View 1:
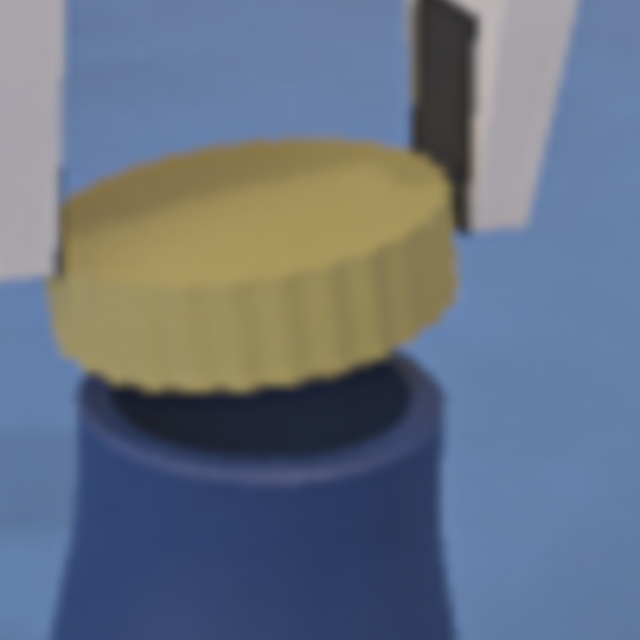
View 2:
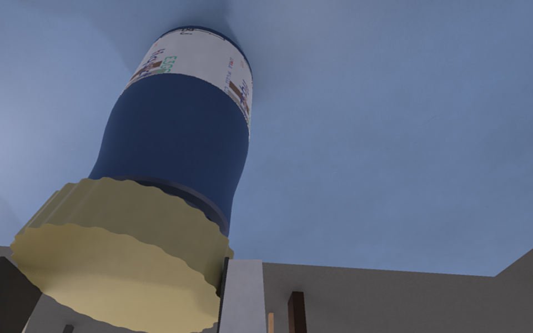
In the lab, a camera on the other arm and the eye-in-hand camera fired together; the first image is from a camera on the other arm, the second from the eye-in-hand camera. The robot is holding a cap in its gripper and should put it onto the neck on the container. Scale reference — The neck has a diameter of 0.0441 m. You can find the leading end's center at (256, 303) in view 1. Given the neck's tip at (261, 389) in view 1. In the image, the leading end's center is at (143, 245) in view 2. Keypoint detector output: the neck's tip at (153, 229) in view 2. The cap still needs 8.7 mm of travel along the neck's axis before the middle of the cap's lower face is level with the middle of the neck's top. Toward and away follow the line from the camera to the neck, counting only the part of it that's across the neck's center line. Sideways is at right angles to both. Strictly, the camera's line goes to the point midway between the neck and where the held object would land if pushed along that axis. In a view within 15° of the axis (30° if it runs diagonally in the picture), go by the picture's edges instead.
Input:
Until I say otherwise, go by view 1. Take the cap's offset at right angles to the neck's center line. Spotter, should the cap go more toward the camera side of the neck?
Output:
Yes
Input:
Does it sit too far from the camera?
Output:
Yes.
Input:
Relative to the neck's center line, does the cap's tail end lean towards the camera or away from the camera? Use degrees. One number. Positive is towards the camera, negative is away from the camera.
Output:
-1
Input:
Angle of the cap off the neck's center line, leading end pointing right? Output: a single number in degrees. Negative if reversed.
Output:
8
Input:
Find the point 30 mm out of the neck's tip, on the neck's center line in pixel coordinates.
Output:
(265, 148)
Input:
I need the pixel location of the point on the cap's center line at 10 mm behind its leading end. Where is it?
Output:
(245, 224)
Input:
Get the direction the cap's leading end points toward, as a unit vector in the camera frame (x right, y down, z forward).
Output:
[0.18, 0.90, 0.39]
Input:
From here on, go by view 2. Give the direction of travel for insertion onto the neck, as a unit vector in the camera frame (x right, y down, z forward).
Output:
[0.00, -0.70, 0.72]
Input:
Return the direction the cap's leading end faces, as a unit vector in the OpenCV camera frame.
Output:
[0.13, -0.65, 0.75]
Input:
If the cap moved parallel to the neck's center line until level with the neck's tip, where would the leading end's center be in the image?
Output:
(152, 218)
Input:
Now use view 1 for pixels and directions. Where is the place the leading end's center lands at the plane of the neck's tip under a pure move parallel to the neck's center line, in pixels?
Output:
(254, 370)
